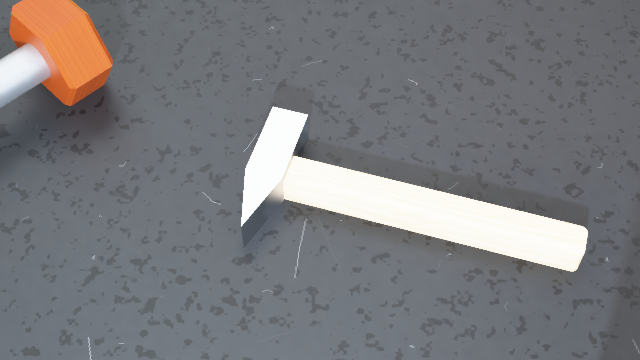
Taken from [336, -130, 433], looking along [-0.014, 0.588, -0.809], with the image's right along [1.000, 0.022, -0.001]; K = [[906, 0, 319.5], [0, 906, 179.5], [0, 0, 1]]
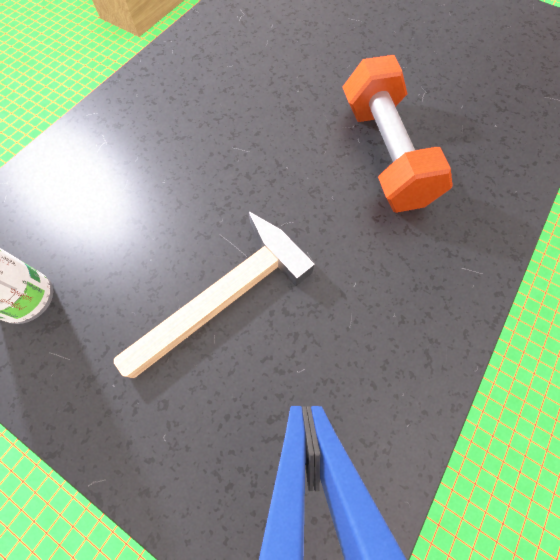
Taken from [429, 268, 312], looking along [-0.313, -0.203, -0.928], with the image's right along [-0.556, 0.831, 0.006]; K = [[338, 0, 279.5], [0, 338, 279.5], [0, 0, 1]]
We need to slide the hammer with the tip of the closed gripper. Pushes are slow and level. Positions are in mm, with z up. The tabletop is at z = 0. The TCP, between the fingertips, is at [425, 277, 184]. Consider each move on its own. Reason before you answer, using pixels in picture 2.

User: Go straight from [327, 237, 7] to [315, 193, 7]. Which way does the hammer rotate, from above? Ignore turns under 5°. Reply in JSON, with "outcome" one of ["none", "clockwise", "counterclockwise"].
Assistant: Center of mass: [272, 257]
Path: [310, 300] to [278, 266]
Looking along the push, its line passes 1 mm left of the center of mass.
That leaves almost no lever to turn it.
Answer: {"outcome": "none"}

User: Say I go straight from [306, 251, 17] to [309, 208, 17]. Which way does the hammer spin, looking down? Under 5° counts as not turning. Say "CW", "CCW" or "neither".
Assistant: Center of mass: [272, 257]
Path: [336, 287] to [295, 266]
Looking along the push, its line passes 1 mm right of the center of mass.
That leaves almost no lever to turn it.
Answer: neither
